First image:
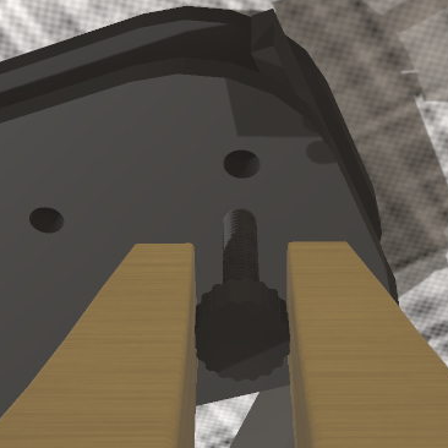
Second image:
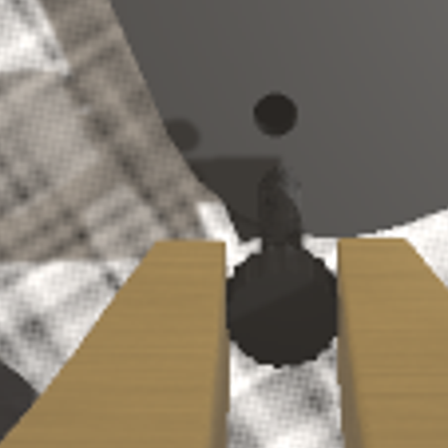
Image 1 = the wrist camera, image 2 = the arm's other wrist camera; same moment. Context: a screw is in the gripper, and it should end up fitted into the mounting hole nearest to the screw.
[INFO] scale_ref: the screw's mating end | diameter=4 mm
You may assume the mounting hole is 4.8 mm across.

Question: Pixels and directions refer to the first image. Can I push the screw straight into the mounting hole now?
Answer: Not yet. Swing the screw's back end 12° further from the camera, pivoting on its tip. Move the screw 3 mm further from the camera. Then slide it straight in.
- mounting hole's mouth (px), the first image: [241, 164]
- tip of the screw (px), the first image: [239, 222]
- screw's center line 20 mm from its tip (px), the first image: [242, 334]
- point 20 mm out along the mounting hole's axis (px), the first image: [238, 281]
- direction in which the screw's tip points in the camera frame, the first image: [0.03, -0.35, 0.94]
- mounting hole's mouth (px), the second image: [275, 115]
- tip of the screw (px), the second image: [280, 183]
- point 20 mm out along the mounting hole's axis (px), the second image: [283, 176]
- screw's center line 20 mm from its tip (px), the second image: [282, 311]
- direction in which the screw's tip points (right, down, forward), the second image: [0.03, -0.35, 0.94]
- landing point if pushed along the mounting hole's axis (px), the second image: [274, 140]
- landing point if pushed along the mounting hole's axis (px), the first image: [242, 146]

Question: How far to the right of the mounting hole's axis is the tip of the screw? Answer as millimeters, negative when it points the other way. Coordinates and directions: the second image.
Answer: 0

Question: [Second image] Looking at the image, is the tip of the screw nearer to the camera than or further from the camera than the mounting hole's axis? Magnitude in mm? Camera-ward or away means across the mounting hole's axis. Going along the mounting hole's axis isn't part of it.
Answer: further, 3 mm

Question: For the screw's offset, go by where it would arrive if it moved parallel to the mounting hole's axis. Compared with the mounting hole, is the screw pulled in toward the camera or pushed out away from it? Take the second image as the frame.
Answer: Pushed out
